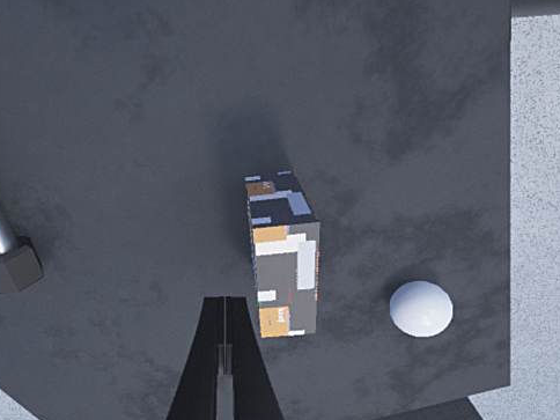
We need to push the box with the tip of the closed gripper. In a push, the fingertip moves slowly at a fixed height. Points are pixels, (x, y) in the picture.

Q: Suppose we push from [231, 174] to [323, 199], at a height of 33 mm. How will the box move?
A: It slides, and turns clockwise by about 45° (seen from above).
